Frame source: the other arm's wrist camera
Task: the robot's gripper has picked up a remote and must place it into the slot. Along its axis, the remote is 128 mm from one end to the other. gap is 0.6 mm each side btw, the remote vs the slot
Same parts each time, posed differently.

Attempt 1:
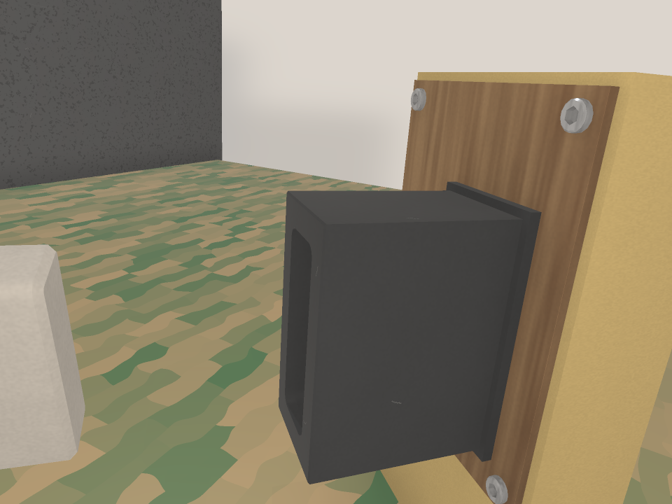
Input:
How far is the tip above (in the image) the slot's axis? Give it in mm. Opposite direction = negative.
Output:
-0.4
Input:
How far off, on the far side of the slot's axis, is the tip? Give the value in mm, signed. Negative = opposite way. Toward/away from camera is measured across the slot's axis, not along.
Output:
+0.3
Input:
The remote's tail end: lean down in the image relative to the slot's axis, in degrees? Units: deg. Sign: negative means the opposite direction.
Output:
-1.2
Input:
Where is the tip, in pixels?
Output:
(67, 358)

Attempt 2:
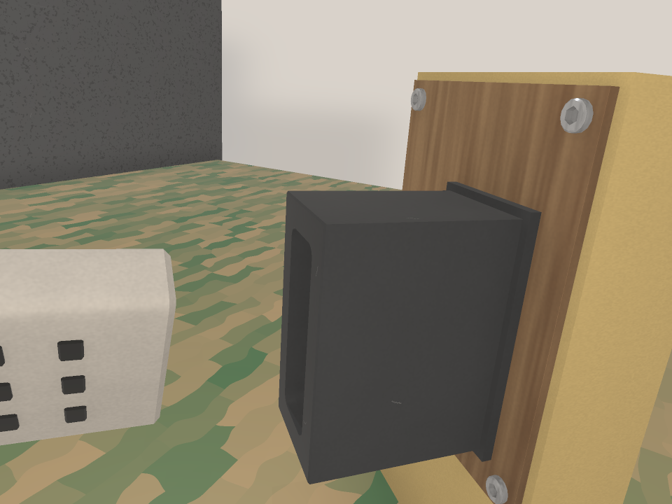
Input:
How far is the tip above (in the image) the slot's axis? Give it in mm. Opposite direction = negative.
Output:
+0.6
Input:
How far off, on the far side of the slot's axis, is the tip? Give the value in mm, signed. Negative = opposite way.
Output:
+3.8
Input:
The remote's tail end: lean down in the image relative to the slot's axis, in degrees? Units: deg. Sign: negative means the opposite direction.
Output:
-1.2
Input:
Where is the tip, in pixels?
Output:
(164, 343)

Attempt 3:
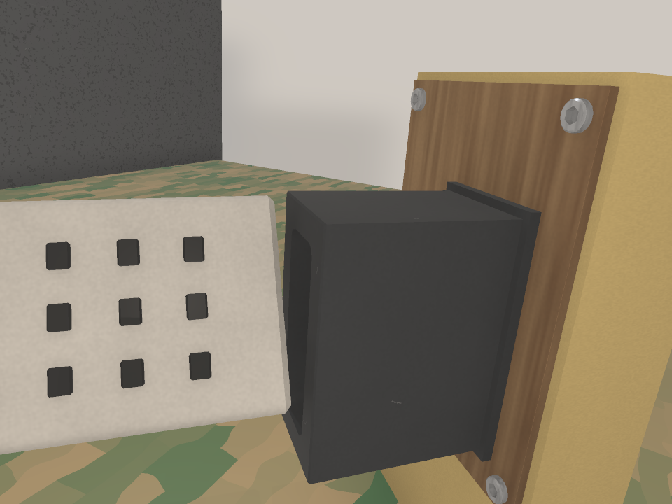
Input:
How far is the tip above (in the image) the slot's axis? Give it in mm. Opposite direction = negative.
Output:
+7.1
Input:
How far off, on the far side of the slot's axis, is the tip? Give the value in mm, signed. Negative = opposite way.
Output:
-3.6
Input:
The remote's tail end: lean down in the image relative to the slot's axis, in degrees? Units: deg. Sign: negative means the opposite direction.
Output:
+0.1
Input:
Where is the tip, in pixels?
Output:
(278, 302)

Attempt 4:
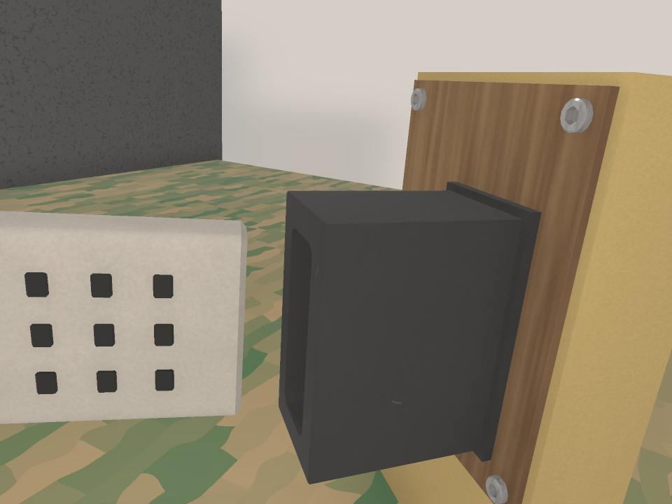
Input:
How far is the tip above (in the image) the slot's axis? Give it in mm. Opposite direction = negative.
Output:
+4.4
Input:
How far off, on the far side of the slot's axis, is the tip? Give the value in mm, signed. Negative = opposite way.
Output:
+9.3
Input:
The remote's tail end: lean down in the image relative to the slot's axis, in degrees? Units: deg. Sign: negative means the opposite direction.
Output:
-5.2
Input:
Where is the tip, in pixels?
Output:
(243, 318)
